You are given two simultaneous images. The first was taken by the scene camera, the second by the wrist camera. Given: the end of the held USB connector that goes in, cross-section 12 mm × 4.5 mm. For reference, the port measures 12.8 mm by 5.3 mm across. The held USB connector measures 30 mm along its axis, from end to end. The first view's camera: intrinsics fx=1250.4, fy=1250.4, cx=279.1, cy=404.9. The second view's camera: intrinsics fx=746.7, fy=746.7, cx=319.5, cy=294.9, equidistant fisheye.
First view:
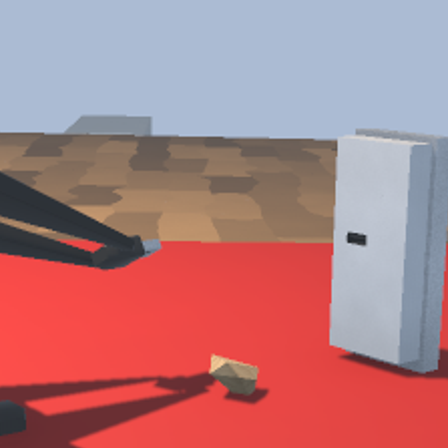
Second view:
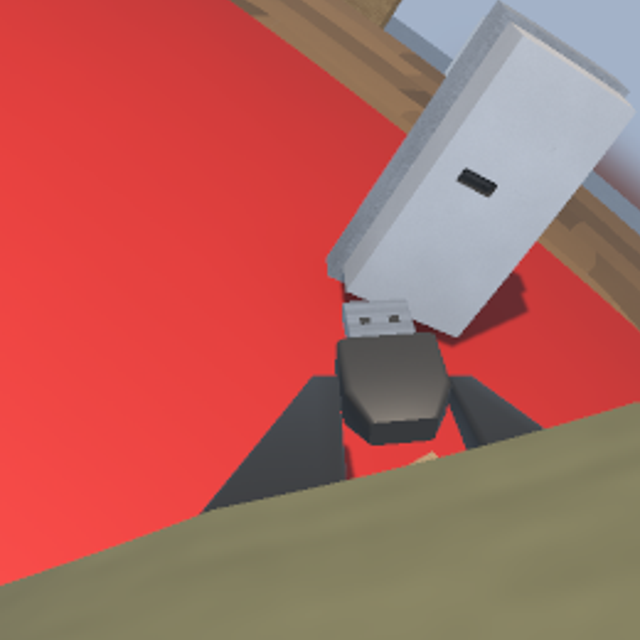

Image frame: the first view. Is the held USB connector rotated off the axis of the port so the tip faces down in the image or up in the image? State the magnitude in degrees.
Up, 1°

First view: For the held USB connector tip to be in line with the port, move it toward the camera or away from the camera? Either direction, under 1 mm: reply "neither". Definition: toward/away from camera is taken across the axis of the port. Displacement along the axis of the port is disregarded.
Toward

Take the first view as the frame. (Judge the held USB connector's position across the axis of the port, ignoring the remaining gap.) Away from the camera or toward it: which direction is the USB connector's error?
Away from the camera.

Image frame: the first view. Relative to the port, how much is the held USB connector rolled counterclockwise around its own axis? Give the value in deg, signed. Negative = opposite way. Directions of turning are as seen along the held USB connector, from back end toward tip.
+28

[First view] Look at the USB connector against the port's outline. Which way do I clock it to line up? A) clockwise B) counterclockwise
A

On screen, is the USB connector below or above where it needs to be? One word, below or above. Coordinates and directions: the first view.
above

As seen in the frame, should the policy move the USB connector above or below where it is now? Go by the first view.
Below

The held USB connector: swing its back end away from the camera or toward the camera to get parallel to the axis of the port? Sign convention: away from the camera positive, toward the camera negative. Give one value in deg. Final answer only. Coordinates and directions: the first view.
+4

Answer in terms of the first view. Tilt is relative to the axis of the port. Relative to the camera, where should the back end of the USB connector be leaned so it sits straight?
Away from the camera

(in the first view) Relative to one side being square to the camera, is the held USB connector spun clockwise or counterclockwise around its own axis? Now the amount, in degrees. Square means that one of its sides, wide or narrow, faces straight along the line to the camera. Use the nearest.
Counterclockwise, 15°
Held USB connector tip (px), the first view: [152, 248]
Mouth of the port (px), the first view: [356, 239]
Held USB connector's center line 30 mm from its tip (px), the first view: [99, 255]
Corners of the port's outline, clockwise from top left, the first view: [347, 231], [367, 235], [366, 246], [346, 242]
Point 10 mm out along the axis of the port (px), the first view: [341, 241]
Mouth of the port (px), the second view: [477, 182]
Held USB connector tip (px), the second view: [373, 308]
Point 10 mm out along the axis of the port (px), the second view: [484, 199]
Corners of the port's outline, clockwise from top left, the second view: [465, 167], [498, 185], [488, 198], [455, 180]
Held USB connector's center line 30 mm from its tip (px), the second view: [403, 430]
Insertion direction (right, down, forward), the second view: [-0.04, -0.61, 0.79]
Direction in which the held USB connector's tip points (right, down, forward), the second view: [-0.10, -0.63, 0.77]
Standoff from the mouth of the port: 83.7 mm
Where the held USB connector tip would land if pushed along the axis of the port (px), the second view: [344, 124]
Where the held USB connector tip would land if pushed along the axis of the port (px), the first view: [290, 231]

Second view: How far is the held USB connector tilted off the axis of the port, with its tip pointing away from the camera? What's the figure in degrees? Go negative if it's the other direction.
-3

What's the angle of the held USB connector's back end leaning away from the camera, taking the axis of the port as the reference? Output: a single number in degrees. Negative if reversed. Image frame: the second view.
+3
